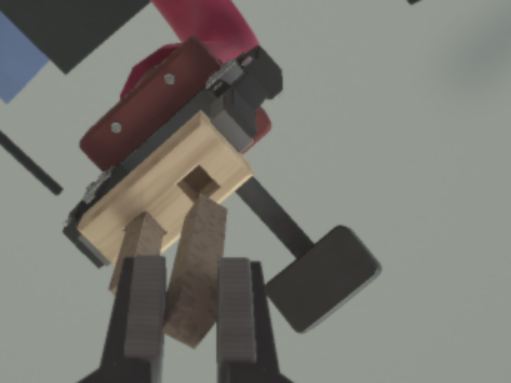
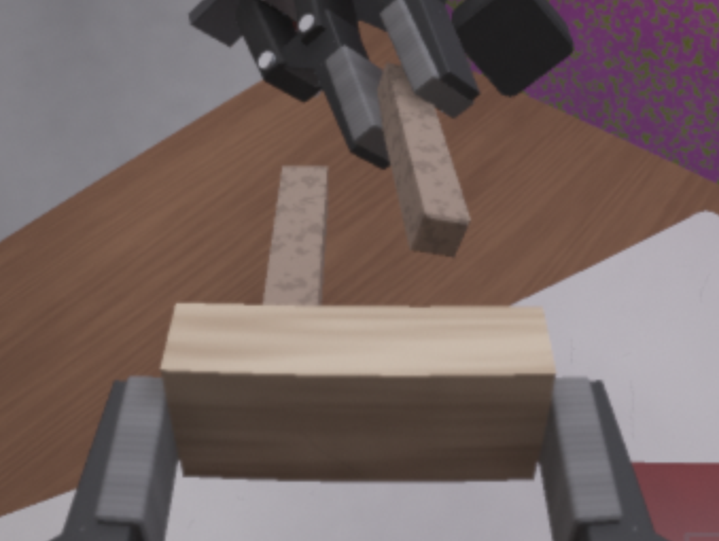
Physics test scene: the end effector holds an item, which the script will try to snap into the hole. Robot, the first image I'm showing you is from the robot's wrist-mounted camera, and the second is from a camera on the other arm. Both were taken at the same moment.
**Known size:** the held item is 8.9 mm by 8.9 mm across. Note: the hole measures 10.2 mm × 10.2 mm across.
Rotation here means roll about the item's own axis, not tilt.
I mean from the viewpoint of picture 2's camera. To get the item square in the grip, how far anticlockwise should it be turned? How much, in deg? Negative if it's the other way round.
-29
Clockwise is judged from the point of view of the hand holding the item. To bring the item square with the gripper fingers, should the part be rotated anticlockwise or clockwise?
anticlockwise
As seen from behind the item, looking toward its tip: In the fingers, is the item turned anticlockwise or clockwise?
clockwise
